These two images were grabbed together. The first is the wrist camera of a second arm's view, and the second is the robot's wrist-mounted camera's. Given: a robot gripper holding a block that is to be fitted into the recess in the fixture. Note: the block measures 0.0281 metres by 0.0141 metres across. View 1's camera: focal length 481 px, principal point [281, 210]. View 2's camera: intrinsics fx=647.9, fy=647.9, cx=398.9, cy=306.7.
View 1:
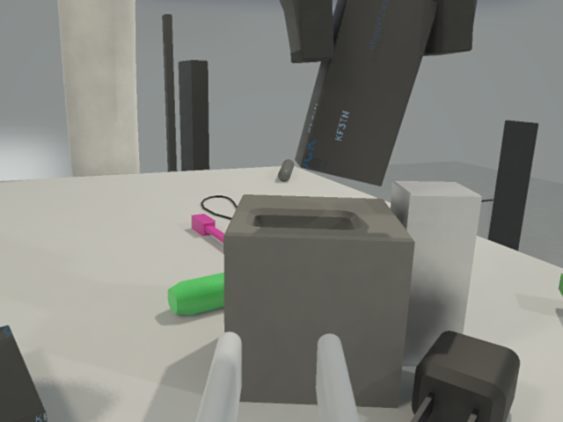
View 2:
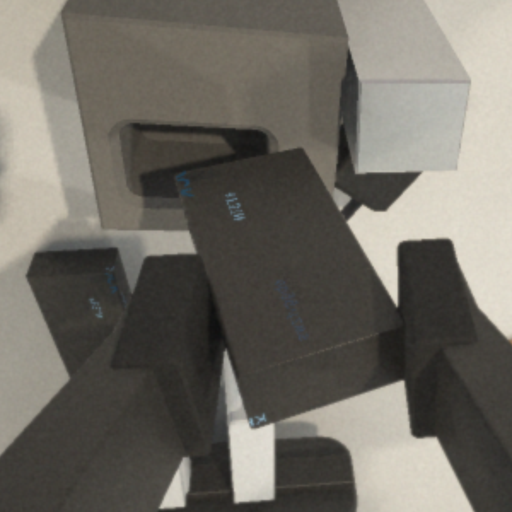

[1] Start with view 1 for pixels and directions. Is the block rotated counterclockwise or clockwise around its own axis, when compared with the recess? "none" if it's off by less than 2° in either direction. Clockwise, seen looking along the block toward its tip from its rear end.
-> counterclockwise

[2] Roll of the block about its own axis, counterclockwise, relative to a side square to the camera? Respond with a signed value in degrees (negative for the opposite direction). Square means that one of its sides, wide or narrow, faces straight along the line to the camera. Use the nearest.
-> 16.3

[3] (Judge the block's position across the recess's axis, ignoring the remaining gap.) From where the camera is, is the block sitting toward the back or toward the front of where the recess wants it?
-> back

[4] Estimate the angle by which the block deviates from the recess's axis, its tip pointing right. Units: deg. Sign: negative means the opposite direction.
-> -13.0

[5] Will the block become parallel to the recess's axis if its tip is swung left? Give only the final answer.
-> no
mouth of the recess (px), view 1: [303, 218]
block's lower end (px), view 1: [337, 172]
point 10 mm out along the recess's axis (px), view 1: [304, 189]
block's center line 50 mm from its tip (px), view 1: [382, 19]
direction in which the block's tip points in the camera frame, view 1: [-0.25, 0.93, 0.25]
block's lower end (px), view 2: [245, 187]
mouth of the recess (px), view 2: [197, 168]
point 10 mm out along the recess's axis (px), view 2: [195, 191]
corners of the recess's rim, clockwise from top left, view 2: [115, 126], [270, 134], [269, 205], [127, 201]
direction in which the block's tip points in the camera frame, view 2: [-0.39, -0.66, 0.65]
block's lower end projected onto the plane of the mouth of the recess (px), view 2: [245, 153]
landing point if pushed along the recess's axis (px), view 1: [334, 215]

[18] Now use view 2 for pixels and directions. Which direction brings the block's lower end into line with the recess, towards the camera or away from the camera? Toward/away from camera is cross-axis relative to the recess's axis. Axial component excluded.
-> away

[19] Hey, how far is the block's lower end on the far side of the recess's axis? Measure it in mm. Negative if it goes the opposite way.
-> -5.4

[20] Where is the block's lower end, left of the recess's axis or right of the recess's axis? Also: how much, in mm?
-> right, 10.7 mm

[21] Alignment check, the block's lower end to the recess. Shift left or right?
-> left
